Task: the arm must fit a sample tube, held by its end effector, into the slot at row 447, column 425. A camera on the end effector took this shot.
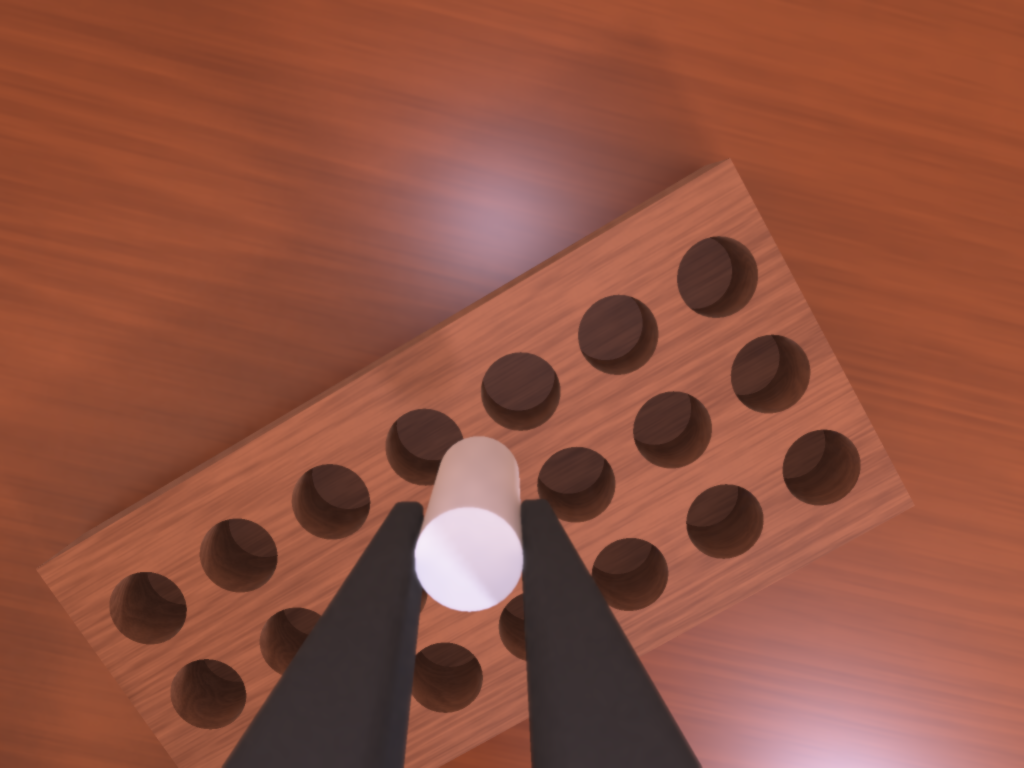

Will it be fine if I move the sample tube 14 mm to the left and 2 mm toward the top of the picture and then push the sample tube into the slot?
Yes. It's already straight, so go ahead.

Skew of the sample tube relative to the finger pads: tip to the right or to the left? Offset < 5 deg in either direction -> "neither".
neither

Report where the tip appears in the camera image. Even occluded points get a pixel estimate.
(479, 474)

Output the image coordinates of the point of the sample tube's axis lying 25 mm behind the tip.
(475, 505)

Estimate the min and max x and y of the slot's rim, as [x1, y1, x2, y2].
[385, 408, 464, 485]

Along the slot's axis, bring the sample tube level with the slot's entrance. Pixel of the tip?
(480, 455)

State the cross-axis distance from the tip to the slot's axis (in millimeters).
14 mm
